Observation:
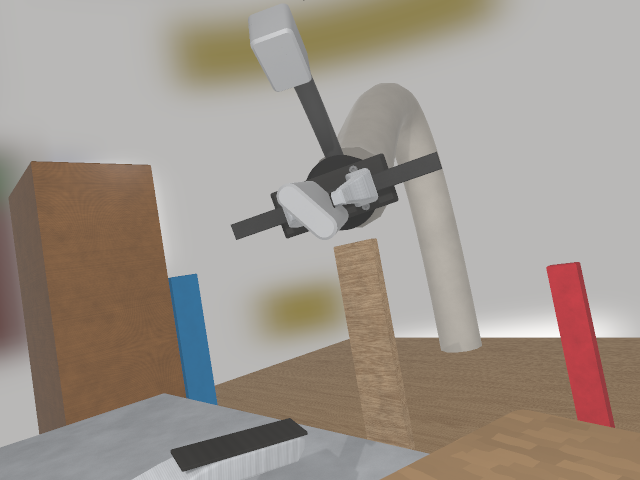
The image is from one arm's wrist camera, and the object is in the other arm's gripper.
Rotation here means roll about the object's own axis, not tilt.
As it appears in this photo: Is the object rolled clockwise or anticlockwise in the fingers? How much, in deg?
Anticlockwise, 30°
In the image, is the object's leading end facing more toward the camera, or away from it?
Toward
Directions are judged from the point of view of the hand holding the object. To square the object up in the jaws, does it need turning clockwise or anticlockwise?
Anticlockwise
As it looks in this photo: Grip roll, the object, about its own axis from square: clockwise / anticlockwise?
Anticlockwise
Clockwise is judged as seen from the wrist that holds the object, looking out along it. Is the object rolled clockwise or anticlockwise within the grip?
Clockwise
